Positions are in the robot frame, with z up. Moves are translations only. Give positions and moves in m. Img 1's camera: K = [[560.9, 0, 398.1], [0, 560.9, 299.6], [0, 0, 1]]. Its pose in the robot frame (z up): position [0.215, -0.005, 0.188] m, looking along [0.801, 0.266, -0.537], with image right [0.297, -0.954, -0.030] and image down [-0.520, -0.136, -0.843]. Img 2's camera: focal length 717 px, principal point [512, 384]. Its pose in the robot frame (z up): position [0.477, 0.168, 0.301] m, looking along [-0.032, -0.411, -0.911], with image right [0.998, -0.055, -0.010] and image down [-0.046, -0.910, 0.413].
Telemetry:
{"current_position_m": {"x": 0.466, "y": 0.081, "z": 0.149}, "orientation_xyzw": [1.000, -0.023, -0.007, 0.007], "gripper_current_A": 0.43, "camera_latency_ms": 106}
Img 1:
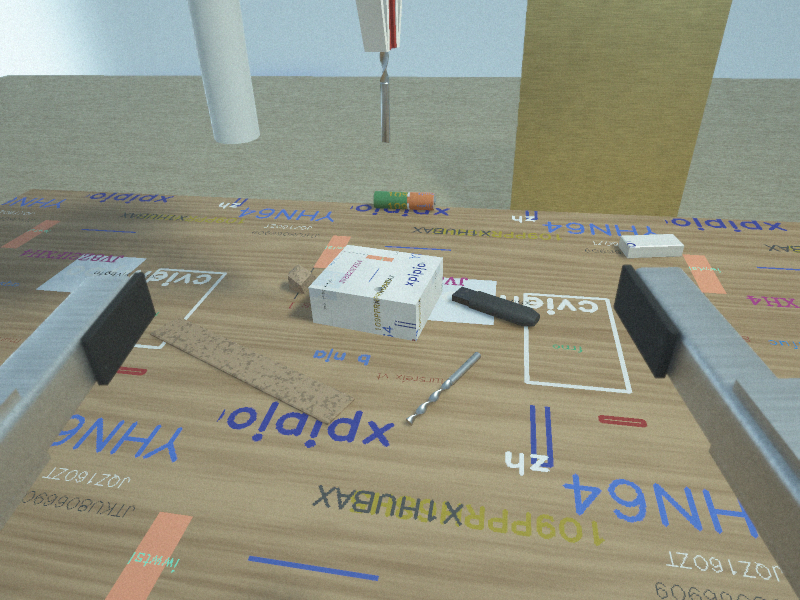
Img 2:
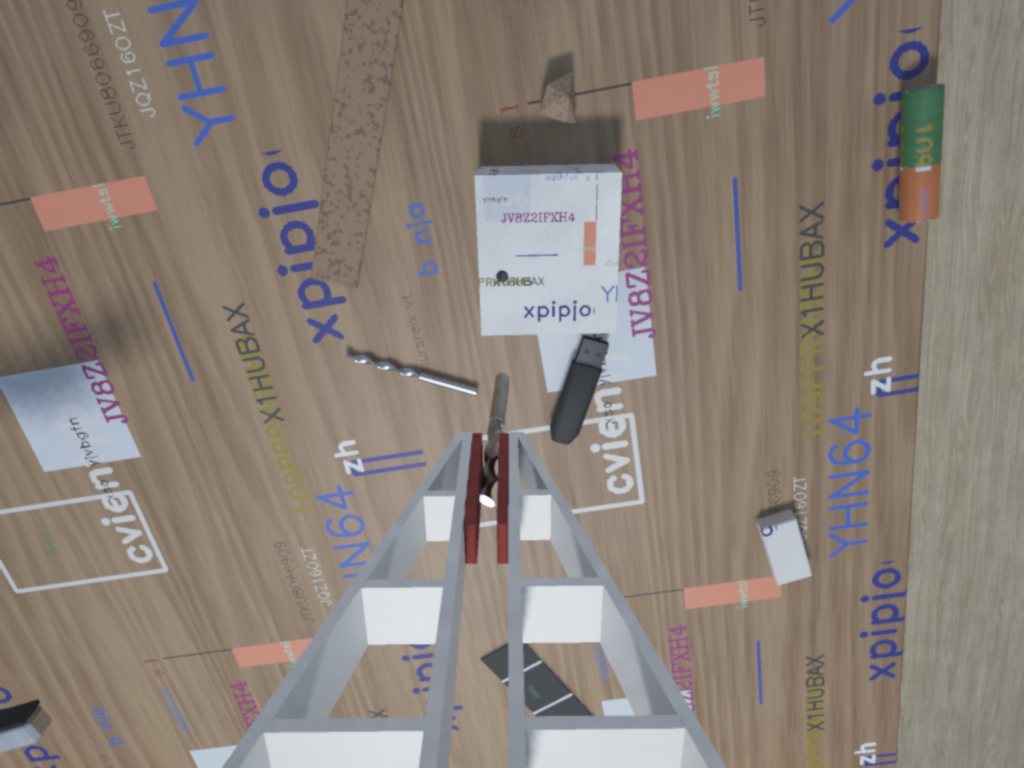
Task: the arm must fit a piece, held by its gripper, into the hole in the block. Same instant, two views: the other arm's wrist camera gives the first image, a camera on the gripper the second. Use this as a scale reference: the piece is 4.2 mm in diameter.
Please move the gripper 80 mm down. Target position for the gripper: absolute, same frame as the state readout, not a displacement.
{"x": 0.466, "y": 0.081, "z": 0.069}
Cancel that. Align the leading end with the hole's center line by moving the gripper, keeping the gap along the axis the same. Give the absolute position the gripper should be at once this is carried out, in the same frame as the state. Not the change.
{"x": 0.464, "y": 0.089, "z": 0.149}
